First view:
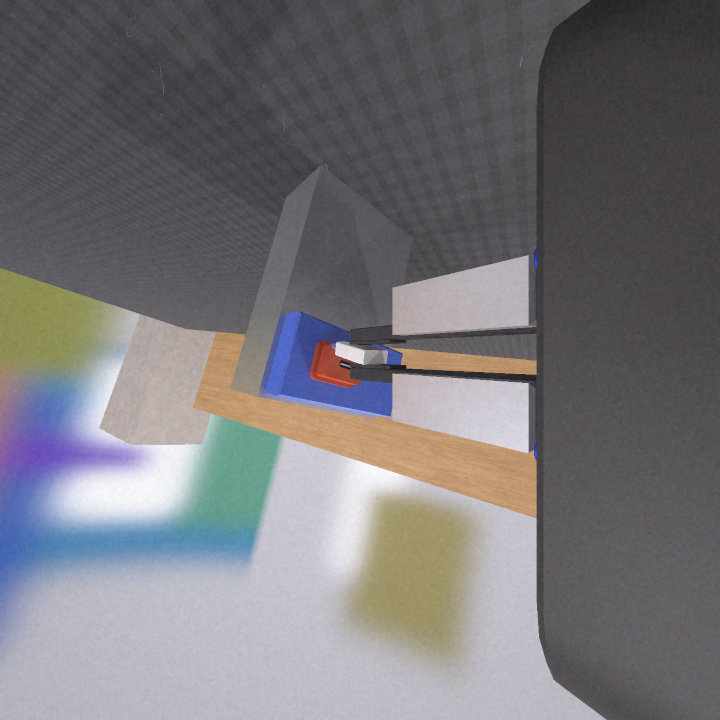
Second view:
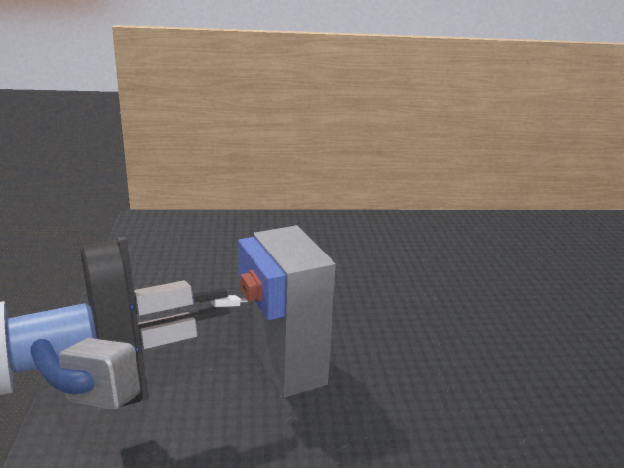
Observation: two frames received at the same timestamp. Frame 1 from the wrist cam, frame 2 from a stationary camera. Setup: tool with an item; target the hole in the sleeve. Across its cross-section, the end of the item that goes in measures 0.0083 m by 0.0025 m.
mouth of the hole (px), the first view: [346, 365]
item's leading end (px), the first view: [338, 345]
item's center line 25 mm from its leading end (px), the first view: [370, 355]
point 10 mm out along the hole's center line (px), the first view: [359, 365]
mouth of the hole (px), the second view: [244, 287]
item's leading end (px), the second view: [245, 300]
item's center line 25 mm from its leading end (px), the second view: [217, 301]
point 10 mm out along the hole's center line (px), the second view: [233, 290]
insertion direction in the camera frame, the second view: [0.90, -0.15, 0.41]
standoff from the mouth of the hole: 1.9 mm
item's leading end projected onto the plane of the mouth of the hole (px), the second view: [247, 300]
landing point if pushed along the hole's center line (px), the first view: [336, 345]

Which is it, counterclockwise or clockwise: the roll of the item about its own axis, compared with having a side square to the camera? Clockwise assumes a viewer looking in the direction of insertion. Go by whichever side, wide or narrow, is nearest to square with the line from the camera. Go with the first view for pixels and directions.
counterclockwise

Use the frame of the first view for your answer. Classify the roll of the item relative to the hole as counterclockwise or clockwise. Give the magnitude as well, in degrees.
counterclockwise, 16 deg

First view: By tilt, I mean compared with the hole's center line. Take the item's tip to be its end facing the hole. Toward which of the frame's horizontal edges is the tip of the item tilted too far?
Toward the top edge

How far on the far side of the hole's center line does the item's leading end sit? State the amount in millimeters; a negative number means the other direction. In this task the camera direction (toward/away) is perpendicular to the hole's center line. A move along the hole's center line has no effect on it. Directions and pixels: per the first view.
-6.2

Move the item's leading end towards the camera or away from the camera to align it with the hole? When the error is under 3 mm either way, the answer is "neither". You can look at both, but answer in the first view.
away

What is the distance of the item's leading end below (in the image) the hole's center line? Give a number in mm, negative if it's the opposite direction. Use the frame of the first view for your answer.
-9.3

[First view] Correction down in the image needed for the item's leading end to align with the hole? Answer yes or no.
yes

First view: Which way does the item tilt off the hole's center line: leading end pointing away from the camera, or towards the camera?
away

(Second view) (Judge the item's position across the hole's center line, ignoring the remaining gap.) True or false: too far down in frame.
True

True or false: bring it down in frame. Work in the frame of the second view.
False
